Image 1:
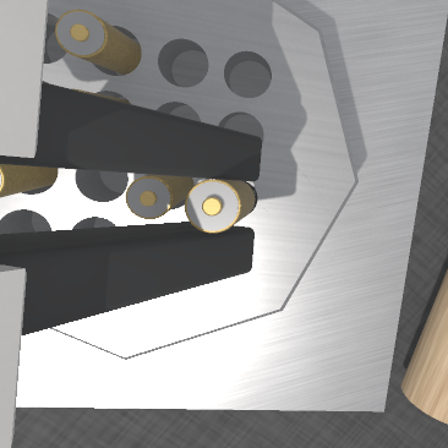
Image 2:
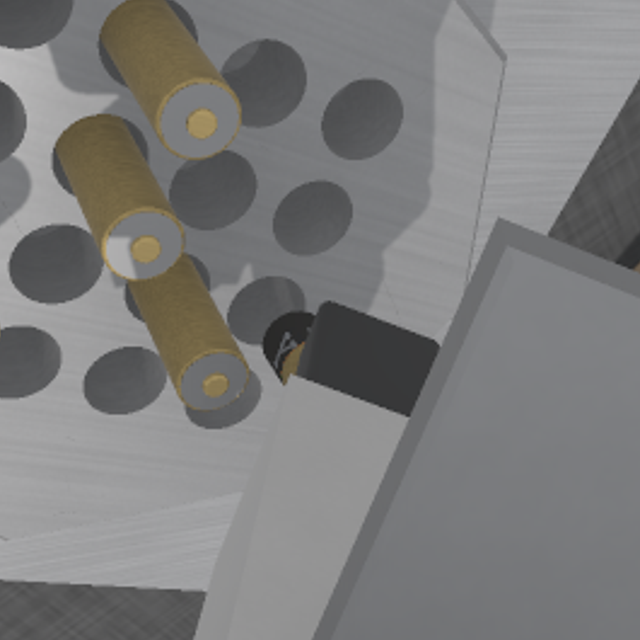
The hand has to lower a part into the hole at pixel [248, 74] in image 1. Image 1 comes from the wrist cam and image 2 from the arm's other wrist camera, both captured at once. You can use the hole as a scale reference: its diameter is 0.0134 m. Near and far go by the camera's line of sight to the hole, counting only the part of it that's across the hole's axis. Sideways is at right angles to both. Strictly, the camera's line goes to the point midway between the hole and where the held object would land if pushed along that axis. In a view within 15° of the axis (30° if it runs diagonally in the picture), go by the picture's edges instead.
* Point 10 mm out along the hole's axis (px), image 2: (389, 149)
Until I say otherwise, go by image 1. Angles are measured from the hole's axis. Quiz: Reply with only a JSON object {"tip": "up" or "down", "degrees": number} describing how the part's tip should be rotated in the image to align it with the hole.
{"tip": "up", "degrees": 6}
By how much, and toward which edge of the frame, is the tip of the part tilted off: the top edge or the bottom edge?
6° toward the bottom edge
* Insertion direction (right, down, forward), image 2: [-0.42, -0.55, 0.72]
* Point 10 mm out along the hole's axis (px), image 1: (246, 70)
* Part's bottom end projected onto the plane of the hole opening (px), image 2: (277, 313)
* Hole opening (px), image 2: (362, 120)
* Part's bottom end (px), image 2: (293, 339)
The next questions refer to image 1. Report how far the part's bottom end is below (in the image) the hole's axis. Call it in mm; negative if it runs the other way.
35.2
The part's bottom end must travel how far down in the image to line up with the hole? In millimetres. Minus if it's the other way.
-35.2
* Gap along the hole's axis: 7.4 mm
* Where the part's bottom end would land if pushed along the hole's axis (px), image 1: (240, 194)
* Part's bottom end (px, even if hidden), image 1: (238, 198)
